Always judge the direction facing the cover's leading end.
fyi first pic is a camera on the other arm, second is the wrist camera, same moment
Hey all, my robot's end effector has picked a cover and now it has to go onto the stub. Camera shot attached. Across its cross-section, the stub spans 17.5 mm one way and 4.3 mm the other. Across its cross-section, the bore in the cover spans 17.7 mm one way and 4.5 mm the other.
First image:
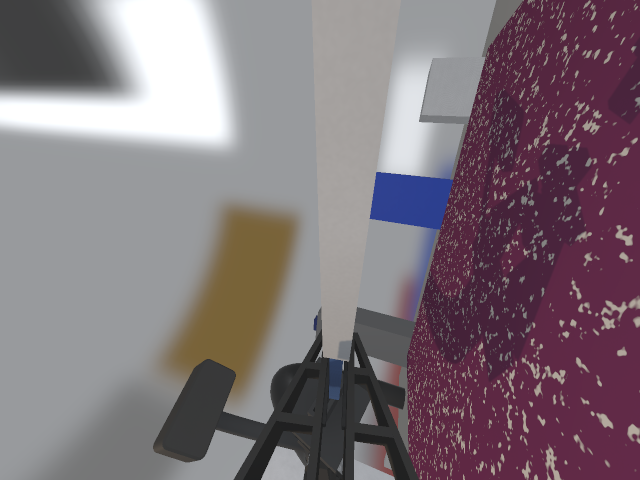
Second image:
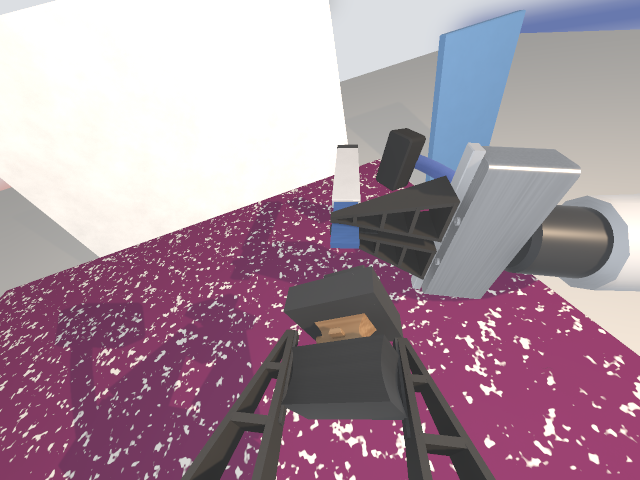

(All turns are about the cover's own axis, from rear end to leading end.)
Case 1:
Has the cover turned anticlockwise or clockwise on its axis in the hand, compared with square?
Clockwise
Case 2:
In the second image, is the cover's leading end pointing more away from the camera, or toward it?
Away
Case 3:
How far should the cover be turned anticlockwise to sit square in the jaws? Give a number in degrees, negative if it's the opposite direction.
25.3
